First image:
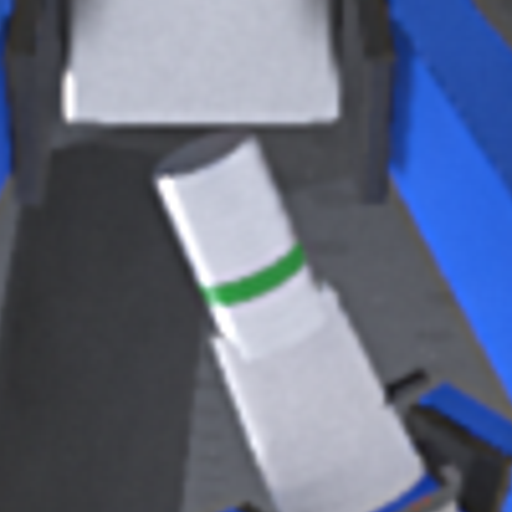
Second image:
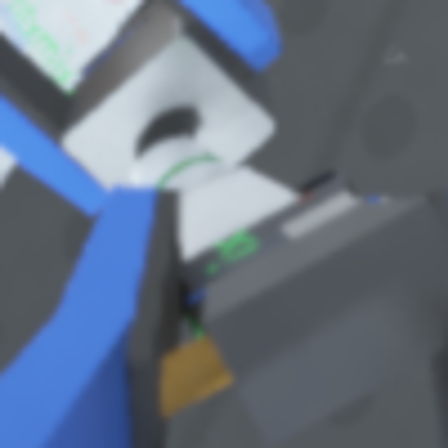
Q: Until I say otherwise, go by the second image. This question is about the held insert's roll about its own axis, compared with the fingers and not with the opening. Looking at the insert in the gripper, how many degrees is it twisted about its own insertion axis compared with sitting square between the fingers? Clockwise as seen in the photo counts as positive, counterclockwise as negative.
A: -26°
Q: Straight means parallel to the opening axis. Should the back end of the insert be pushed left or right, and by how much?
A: Left, 13°
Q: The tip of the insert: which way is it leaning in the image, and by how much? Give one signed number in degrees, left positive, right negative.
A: 13°
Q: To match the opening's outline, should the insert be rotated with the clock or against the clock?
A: against
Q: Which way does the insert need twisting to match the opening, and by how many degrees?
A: Counterclockwise, 19°
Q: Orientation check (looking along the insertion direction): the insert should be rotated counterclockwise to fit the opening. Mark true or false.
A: True
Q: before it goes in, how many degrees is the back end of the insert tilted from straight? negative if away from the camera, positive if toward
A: +14°
